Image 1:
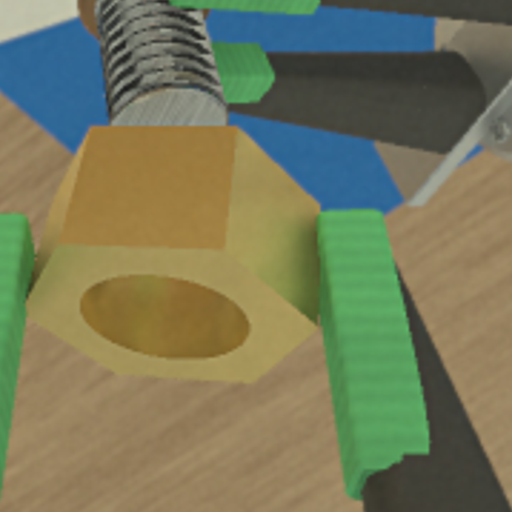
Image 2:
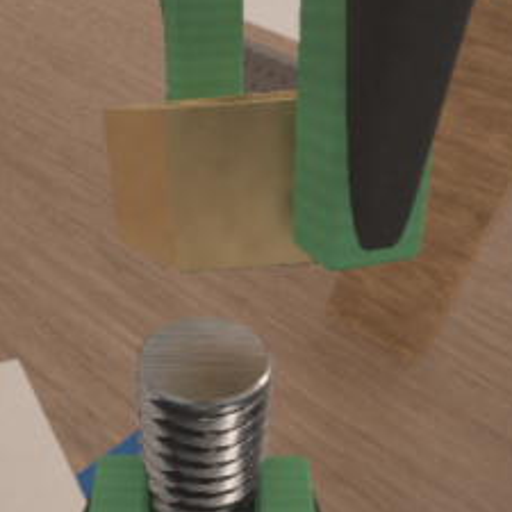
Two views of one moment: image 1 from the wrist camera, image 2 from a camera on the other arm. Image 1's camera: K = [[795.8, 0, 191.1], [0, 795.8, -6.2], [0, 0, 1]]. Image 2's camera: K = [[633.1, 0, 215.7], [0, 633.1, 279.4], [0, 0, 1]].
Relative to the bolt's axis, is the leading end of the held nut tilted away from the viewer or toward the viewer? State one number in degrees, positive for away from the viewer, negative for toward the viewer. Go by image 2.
-15
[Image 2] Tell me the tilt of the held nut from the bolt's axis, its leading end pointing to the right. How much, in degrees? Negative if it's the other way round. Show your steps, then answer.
Leading end at (259, 232)
10 mm back along its center line: (254, 155)
If it were straight, that would be at (264, 160)
The difference has a component of 8.9 px to the left
At about 8.11 px/mm, that's 8.9 / 8.11 = 1.1 mm
Its back end leans asin(1.1 / 10) = 6° that way, so its leading end points to the right
Answer: +6
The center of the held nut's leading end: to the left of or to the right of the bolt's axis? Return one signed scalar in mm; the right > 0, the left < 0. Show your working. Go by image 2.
Leading end at (259, 232), bolt at (204, 355)
Gap along the axis ≈ 17.9 mm
Pushed straight on, it lands at (251, 341)
Its miss has a component of 46.6 px to the right
Scale that way ≈ 6.98 px/mm
Offset = 46.6 / 6.98 = 6.7 mm
Answer: +6.7
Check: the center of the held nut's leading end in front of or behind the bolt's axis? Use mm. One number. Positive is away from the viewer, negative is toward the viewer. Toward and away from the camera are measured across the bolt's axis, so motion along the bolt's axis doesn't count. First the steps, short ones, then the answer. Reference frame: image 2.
Image 2: leading end at (259, 232), bolt at (204, 355)
Image 1: leading end at (182, 200), bolt at (170, 131)
Let g be the gap along the axis, d the offset away from image 2's camera, and s the offset to the right in image 2
s ≈ 6.7 mm
In image 2 it looks 15.9 mm out along the axis: 0.77 g + 0.64 d - 0.03 s = 15.9
In image 1 it looks 9.3 mm out along the axis: 0.78 g - 0.3 d - 0.55 s = 9.3
Solving: g = 18.0 mm, d = 3.5 mm
Answer: +3.5
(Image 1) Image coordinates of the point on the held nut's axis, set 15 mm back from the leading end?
(166, 304)
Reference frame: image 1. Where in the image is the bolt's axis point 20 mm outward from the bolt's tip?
(190, 242)
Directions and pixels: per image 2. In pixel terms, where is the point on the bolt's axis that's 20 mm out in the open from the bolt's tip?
(206, 230)
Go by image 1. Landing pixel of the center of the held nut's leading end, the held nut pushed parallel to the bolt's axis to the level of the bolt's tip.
(164, 100)
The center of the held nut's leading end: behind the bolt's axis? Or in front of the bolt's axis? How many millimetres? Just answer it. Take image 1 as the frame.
In front, 7.6 mm
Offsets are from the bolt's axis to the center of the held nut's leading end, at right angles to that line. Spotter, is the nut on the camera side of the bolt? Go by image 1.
Yes
